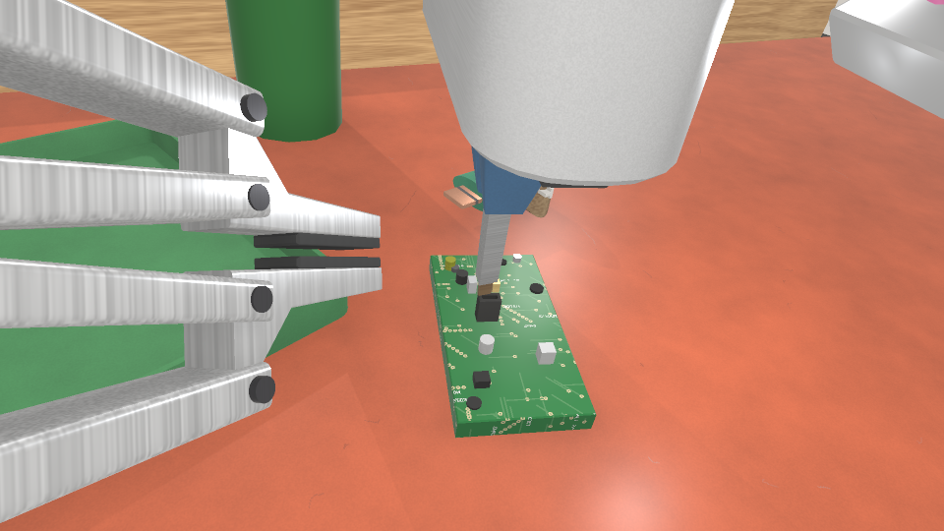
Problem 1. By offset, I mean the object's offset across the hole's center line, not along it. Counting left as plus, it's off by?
2.8 mm
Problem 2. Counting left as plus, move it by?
-2.8 mm
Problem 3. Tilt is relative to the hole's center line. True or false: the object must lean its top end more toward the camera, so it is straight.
False
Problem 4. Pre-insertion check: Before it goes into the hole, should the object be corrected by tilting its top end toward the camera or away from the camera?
Its top end should be tilted 16° away from the camera.
